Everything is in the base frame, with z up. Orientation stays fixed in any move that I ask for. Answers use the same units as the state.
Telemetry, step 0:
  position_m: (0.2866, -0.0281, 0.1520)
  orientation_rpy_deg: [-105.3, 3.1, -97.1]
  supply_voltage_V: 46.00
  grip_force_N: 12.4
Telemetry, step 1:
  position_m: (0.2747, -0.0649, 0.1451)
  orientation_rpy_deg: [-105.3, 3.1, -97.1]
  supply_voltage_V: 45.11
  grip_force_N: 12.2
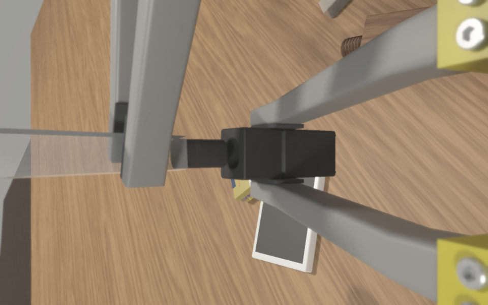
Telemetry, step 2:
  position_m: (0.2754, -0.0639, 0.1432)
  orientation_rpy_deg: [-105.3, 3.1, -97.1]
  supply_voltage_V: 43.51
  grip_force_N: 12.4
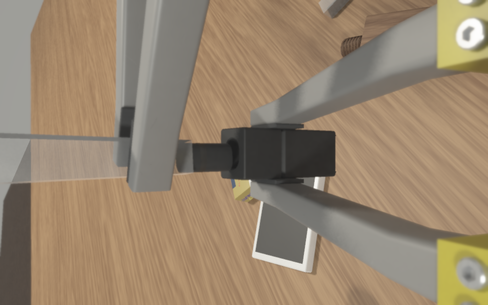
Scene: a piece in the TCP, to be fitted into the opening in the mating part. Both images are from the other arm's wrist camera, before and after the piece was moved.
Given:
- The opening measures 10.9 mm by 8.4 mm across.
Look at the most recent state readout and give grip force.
12.4 N
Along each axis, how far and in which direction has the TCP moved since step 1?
(0.0007, 0.0010, -0.0019)
